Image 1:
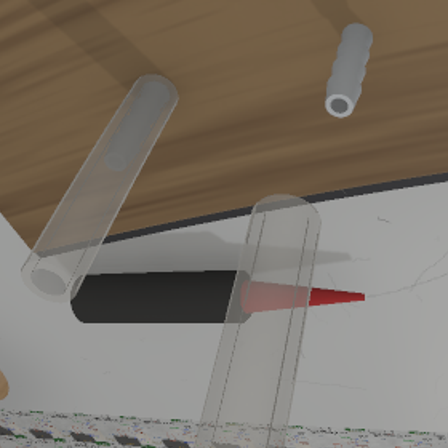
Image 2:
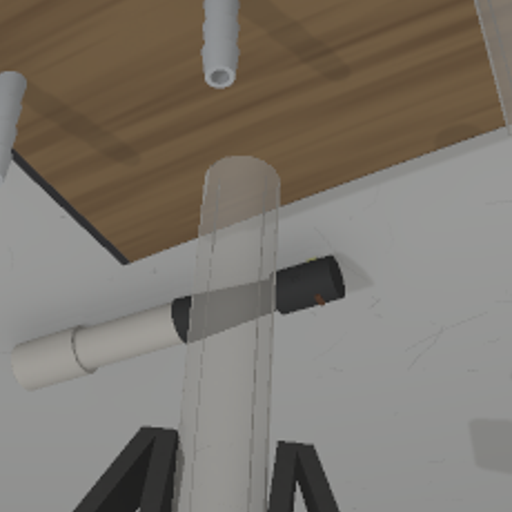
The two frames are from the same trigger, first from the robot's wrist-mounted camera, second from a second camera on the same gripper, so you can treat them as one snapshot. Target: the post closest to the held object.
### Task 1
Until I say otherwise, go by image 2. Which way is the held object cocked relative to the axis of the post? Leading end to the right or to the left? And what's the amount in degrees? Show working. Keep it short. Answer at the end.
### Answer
Leading end at [242, 180]
30 mm back along its center line: [225, 416]
If it were straight, that would be at [246, 420]
The difference has a component of 21.1 px to the left
At about 10.83 px/mm, that's 21.1 / 10.83 = 1.9 mm
Its rear end leans asin(1.9 / 30) = 4° that way, so its leading end points to the right
=> 4 degrees right
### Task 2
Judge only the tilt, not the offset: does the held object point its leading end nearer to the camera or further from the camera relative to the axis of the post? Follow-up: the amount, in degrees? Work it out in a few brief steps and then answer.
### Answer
Leading end at [242, 180]
30 mm back along its center line: [225, 416]
If it were straight, that would be at [246, 420]
The difference has a component of 4.1 px nearer to the camera
At about 5.33 px/mm, that's 4.1 / 5.33 = 0.8 mm
Its rear end leans asin(0.8 / 30) = 2° that way, so its leading end points further from the camera
=> 2 degrees further
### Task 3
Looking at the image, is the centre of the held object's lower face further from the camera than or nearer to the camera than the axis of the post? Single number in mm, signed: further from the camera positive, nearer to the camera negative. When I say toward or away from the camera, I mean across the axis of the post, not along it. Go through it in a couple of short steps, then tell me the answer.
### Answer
Image 2: leading end at [242, 180], post at [219, 77]
Image 1: leading end at [286, 218], post at [339, 105]
Let g be the gap along the axis, d the offset away from image 2's camera, and s the offset to the right in image 2
s ≈ 2.7 mm
In image 2 it looks 11.3 mm out along the axis: 0.66 g + 0.75 d - 0.01 s = 11.3
In image 1 it looks 14.4 mm out along the axis: 0.56 g - 0.83 d + 0.04 s = 14.4
Solving: g = 20.8 mm, d = -3.2 mm
=> -3.2
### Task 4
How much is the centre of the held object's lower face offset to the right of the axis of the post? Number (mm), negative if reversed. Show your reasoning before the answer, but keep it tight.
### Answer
Leading end at [242, 180], post at [219, 77]
Gap along the axis ≈ 20.7 mm
Pushed straight on, it lands at [241, 57]
Its miss has a component of 21.8 px to the right
Scale that way ≈ 8.04 px/mm
Offset = 21.8 / 8.04 = 2.7 mm
=> 2.7
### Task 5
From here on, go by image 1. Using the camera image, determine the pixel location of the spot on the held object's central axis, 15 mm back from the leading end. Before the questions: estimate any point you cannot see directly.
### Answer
[266, 318]
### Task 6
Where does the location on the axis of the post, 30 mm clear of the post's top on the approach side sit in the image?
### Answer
[297, 260]
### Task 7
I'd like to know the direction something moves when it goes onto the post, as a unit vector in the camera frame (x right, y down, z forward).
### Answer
[0.26, -0.80, 0.54]
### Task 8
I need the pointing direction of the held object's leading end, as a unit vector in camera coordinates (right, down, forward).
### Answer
[0.20, -0.83, 0.52]
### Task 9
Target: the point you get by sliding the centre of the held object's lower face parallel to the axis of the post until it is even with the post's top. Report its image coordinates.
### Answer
[316, 120]
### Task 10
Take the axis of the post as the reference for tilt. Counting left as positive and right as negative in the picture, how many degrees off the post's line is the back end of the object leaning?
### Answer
-4°
